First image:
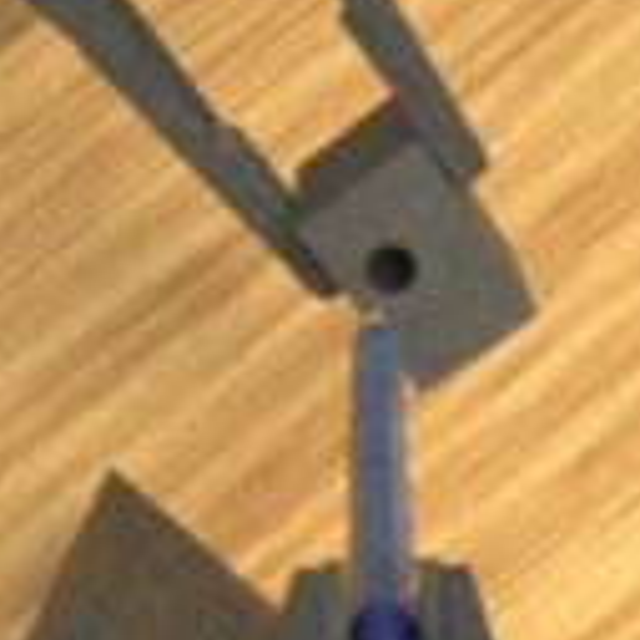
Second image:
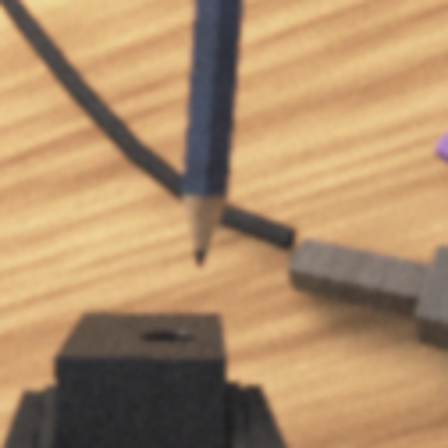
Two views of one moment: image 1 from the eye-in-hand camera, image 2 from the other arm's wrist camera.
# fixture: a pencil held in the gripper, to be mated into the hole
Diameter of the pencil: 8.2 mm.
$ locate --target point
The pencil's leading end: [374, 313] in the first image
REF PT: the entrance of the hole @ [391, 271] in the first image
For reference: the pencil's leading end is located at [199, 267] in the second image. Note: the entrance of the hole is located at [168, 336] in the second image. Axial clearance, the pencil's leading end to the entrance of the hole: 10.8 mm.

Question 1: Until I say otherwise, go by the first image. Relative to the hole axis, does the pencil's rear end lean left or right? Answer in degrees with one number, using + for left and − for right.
3

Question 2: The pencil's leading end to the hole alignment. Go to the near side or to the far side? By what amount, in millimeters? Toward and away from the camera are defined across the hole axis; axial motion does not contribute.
2.7 mm to the near side

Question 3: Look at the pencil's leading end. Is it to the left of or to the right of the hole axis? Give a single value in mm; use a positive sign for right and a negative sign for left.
-3.9

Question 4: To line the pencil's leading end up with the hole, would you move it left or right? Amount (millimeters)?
3.9 mm right

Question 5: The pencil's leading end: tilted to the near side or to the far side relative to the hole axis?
near side
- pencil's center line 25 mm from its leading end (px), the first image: [376, 382]
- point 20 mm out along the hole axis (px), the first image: [398, 315]
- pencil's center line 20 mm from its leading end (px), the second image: [209, 132]
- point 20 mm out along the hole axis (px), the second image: [169, 206]
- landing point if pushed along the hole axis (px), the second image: [198, 335]
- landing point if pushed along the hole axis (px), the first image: [371, 290]
